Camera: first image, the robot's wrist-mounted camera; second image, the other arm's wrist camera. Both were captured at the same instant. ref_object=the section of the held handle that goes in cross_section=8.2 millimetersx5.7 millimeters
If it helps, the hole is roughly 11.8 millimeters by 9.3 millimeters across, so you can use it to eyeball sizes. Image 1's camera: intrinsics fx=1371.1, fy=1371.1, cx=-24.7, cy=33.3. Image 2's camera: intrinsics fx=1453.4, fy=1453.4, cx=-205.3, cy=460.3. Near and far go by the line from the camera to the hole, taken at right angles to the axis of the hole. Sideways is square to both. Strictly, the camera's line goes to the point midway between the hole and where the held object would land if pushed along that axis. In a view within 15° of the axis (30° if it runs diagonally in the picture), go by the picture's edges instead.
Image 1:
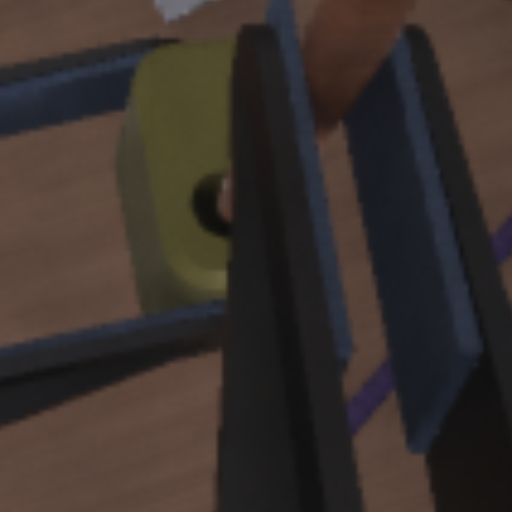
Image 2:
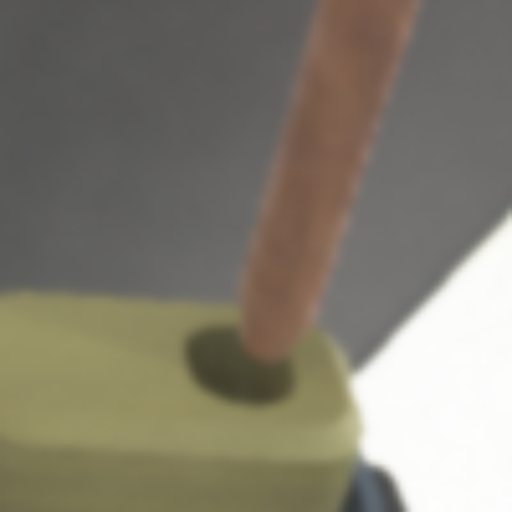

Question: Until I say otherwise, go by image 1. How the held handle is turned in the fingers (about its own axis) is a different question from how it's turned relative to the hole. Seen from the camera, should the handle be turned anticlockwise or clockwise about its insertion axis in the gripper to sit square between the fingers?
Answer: Clockwise
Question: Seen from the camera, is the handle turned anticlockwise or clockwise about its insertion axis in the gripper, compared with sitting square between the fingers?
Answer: Anticlockwise
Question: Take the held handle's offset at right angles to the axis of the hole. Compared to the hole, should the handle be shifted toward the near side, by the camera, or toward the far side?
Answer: Toward the far side, 1.0 mm.
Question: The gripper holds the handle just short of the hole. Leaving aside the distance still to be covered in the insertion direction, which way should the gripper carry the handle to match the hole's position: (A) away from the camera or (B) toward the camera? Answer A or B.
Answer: A
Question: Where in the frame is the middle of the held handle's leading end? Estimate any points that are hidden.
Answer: (243, 210)
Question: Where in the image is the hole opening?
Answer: (235, 202)
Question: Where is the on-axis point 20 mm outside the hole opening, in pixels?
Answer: (262, 156)
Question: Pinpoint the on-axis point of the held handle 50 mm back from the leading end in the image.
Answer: (327, 71)
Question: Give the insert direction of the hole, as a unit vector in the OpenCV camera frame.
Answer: [0.02, 0.39, 0.92]
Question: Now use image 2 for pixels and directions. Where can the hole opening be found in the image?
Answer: (239, 363)
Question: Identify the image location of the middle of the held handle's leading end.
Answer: (263, 343)
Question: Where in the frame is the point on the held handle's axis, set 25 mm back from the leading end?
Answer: (345, 73)
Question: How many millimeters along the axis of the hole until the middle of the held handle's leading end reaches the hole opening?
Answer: 2.1 mm
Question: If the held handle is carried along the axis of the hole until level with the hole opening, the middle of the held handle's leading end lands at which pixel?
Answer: (257, 362)
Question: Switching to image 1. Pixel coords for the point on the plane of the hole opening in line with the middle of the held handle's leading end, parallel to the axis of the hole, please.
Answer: (240, 214)
